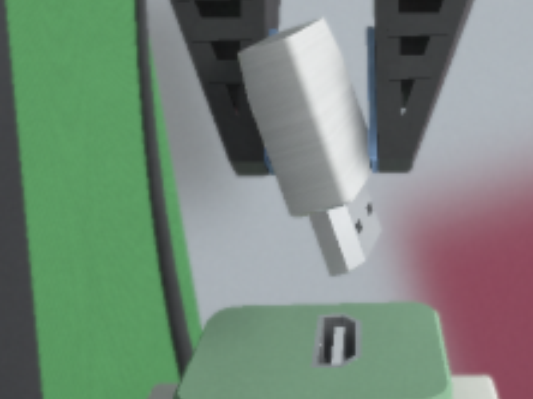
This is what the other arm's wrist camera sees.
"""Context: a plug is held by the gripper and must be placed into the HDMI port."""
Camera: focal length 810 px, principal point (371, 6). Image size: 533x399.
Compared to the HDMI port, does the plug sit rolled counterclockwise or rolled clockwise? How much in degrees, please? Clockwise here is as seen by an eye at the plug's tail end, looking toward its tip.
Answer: 14 degrees clockwise
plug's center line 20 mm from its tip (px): (310, 113)
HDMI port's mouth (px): (338, 339)
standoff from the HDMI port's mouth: 12 mm
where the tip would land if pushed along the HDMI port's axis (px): (361, 337)
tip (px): (359, 250)
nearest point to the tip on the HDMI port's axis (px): (335, 251)
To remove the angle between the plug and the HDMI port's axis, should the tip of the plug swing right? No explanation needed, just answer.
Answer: no
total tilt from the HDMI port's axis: 18 degrees
